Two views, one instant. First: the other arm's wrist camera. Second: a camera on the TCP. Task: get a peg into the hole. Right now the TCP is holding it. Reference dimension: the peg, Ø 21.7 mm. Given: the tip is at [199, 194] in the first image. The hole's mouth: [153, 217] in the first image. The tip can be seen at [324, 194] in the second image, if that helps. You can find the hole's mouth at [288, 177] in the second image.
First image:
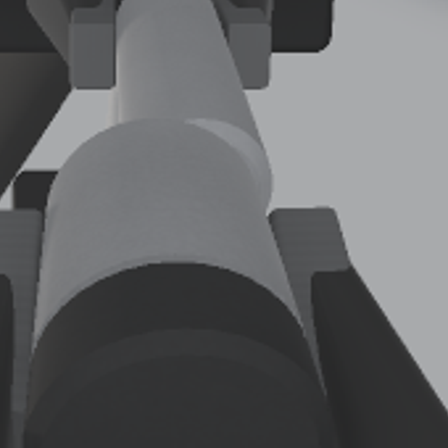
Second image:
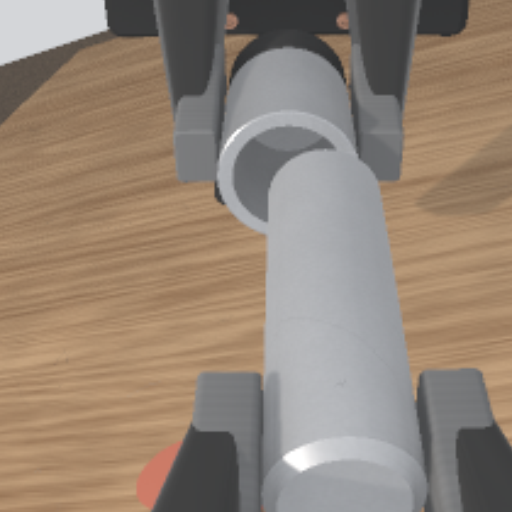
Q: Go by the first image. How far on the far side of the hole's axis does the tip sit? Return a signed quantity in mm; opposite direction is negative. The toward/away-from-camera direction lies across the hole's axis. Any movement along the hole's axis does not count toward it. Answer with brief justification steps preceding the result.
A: Tip at [199, 194], hole at [153, 217]
Gap along the axis ≈ 7.6 mm
Pushed straight in, it lands at [204, 218]
Its miss has a component of 9.3 px farther from the camera
Scale that way ≈ 6.61 px/mm
Offset = 9.3 / 6.61 = 1.4 mm
So: 1.4

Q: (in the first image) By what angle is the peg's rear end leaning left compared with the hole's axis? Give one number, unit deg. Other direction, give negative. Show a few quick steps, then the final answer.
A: Tip at [199, 194]
50 mm back along its center line: [175, 72]
If it were straight, that would be at [175, 80]
The difference has a component of 1.3 px right
At about 5.38 px/mm, that's 1.3 / 5.38 = 0.2 mm
Its rear end leans asin(0.2 / 50) = 0° that way
So: 0

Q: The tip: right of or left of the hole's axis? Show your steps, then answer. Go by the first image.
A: Tip at [199, 194], hole at [153, 217]
Gap along the axis ≈ 7.6 mm
Pushed straight in, it lands at [204, 218]
Its miss has a component of 49.5 px right
Scale that way ≈ 7.43 px/mm
Offset = 49.5 / 7.43 = 6.7 mm
So: Right

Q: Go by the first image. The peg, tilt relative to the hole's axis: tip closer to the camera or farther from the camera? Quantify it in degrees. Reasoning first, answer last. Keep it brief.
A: Tip at [199, 194]
50 mm back along its center line: [175, 72]
If it were straight, that would be at [175, 80]
The difference has a component of 8.2 px closer to the camera
At about 5.09 px/mm, that's 8.2 / 5.09 = 1.6 mm
Its rear end leans asin(1.6 / 50) = 2° that way, so its tip points farther from the camera
So: Farther, 2 degrees

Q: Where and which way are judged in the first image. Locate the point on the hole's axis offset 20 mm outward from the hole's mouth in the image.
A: [147, 159]

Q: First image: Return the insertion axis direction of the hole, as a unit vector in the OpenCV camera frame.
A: [0.00, 0.30, -0.95]

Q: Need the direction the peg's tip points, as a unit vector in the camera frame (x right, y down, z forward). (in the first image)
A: [0.00, 0.34, -0.94]

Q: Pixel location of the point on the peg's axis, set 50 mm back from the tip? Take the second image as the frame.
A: [335, 359]

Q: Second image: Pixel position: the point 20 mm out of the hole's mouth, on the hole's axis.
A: [289, 227]

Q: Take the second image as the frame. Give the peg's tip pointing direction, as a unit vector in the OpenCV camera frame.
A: [0.00, -0.52, 0.85]

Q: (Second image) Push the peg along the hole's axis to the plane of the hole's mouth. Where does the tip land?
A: [322, 176]
